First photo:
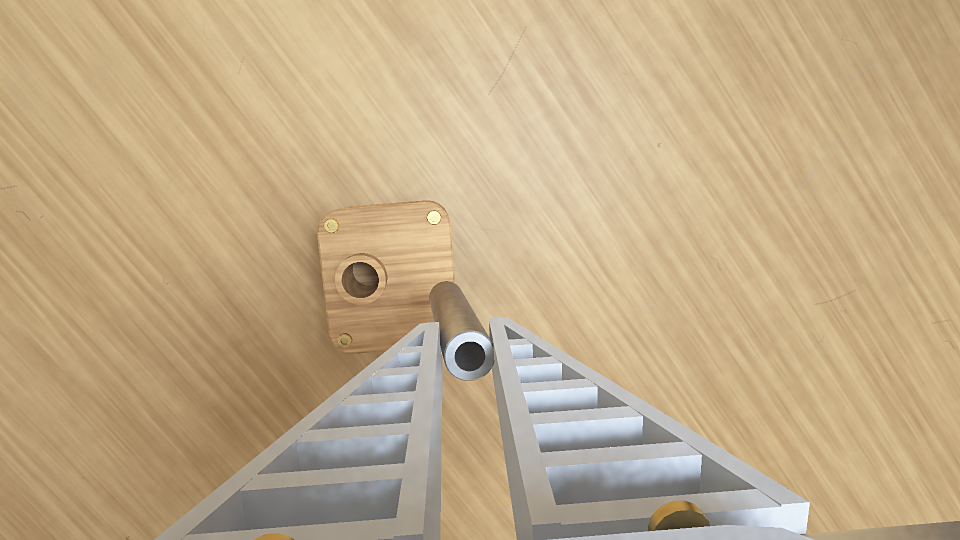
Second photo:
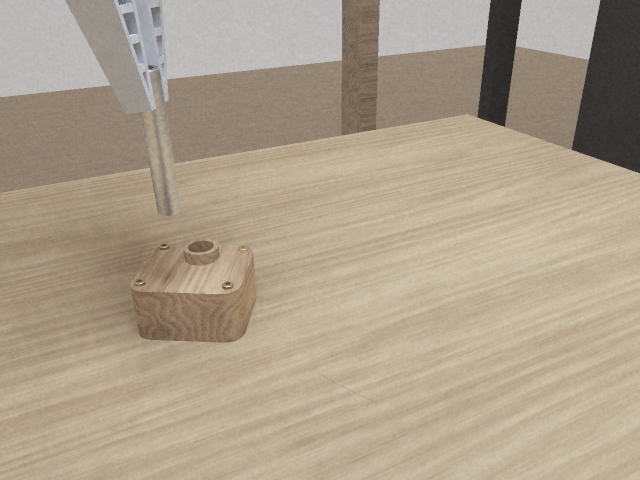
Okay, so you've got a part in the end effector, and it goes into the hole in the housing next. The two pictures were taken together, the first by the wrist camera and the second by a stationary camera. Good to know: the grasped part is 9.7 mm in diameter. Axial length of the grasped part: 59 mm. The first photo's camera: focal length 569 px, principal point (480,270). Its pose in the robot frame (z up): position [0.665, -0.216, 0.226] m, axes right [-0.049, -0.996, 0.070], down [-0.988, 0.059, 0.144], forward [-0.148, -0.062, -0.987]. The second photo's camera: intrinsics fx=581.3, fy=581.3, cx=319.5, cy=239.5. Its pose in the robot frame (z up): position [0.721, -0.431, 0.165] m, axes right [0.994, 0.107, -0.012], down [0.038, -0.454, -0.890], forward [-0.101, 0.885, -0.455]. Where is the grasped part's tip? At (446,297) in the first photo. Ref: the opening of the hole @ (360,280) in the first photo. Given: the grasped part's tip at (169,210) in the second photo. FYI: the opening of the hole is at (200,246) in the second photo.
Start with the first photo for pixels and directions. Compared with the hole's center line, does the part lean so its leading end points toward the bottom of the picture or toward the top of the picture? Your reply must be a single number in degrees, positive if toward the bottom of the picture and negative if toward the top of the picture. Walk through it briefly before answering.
Leading end at (446,297)
50 mm back along its center line: (464,343)
If it were straight, that would be at (448,345)
The difference has a component of 1.9 px toward the top of the picture
At about 4.83 px/mm, that's 1.9 / 4.83 = 0.4 mm
Its back end leans asin(0.4 / 50) = 0° that way
=> 0
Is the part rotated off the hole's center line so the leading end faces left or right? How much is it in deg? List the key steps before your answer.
Leading end at (446,297)
50 mm back along its center line: (464,343)
If it were straight, that would be at (448,345)
The difference has a component of 15.8 px right
At about 4.98 px/mm, that's 15.8 / 4.98 = 3.2 mm
Its back end leans asin(3.2 / 50) = 4° that way, so its leading end points left
=> left, 4°
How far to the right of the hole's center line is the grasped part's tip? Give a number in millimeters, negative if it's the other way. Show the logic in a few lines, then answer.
Leading end at (446,297), hole at (360,280)
Gap along the axis ≈ 32.1 mm
Pushed straight in, it lands at (445,279)
Its miss has a component of 84.7 px right
Scale that way ≈ 2.95 px/mm
Offset = 84.7 / 2.95 = 28.7 mm
=> 28.7
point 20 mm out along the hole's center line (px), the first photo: (351,290)
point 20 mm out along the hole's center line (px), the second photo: (196,209)
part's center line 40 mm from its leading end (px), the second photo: (154,118)
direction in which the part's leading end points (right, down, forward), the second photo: [0.01, 0.86, 0.51]
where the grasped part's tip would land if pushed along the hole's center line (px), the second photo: (178,276)
